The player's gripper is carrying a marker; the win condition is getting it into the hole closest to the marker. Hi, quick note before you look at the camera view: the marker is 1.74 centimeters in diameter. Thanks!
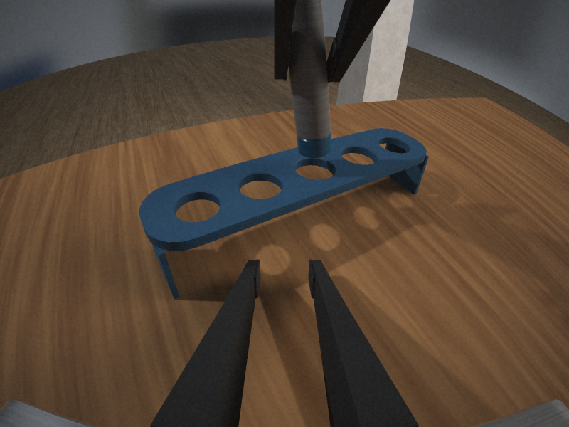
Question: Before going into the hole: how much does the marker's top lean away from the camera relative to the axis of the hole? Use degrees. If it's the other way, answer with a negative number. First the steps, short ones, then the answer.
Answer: If it were straight, the marker would be seen about 62° from end-on
It's seen about 61° from end-on
Its top leans 62 - 61 = 1° nearer to the camera, so its leading end points further from the camera
=> -1
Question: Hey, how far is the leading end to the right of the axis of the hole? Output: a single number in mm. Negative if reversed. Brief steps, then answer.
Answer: Leading end at (315, 150), hole at (314, 167)
Gap along the axis ≈ 10.8 mm
Pushed straight in, it lands at (313, 168)
Its miss has a component of 1.7 px to the left
Scale that way ≈ 1.86 px/mm
Offset = 1.7 / 1.86 = 0.9 mm
=> -0.9
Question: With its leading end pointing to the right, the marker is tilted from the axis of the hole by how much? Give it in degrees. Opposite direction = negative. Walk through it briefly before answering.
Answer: Leading end at (315, 150)
50 mm back along its center line: (306, 55)
If it were straight, that would be at (325, 55)
The difference has a component of 18.2 px to the left
At about 2.24 px/mm, that's 18.2 / 2.24 = 8.1 mm
Its top leans asin(8.1 / 50) = 9° that way, so its leading end points to the right
=> 9
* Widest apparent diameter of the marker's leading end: 30 px
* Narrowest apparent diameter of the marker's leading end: 14 px
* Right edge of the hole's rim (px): (334, 170)
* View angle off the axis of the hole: 59°
